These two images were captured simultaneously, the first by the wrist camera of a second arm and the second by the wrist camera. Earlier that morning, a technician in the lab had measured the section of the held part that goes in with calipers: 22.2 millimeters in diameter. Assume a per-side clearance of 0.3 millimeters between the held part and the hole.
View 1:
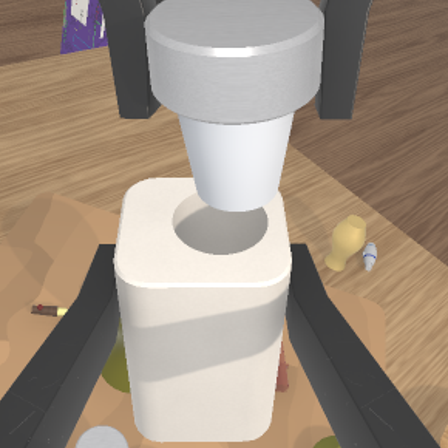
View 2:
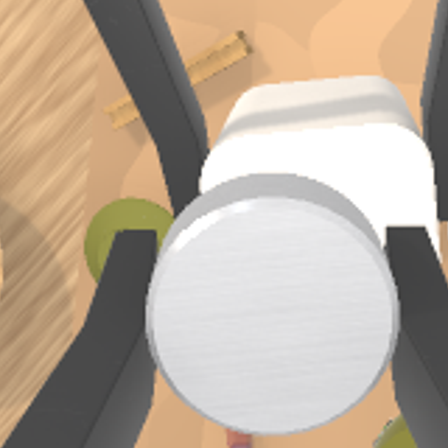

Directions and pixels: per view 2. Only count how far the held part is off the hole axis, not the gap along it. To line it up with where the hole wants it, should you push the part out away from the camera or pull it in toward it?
Push out
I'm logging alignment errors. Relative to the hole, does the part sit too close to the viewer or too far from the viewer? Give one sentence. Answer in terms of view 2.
It sits too close to the viewer.
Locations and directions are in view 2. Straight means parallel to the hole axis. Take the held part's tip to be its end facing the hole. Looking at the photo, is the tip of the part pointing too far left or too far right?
It's pointing too far left.
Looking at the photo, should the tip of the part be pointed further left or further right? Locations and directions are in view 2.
It should be pointed further right.
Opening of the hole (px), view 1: (220, 219)
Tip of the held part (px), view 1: (237, 185)
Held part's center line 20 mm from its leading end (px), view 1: (235, 101)
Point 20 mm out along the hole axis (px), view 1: (221, 152)
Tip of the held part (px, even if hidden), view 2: (271, 227)
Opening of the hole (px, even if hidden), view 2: (299, 248)
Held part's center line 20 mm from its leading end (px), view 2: (271, 272)
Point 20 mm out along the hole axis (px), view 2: (296, 285)
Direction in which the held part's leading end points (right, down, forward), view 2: [-0.01, -0.21, 0.98]
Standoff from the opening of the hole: 18 mm
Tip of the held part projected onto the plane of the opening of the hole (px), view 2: (276, 199)
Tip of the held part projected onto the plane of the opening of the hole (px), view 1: (234, 246)
